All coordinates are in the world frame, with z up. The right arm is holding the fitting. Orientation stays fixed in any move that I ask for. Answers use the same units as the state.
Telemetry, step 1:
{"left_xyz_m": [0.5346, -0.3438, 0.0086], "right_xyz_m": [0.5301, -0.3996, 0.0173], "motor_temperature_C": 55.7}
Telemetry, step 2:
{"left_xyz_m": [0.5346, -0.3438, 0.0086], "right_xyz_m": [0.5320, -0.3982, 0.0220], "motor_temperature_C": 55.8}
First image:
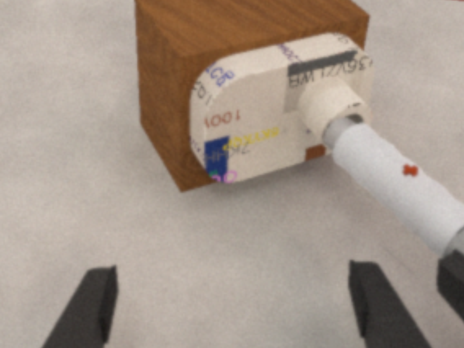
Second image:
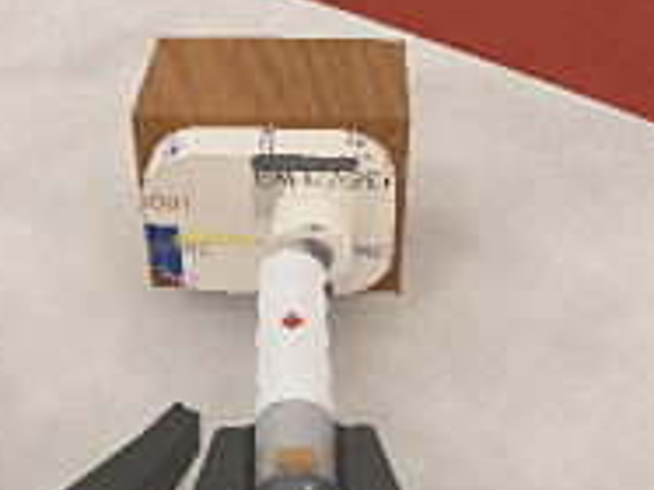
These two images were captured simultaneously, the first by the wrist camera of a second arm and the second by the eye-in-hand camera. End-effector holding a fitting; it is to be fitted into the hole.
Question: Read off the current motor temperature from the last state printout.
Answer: 55.8 C

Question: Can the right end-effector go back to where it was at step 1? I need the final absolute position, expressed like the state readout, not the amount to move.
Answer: [0.5301, -0.3996, 0.0173]
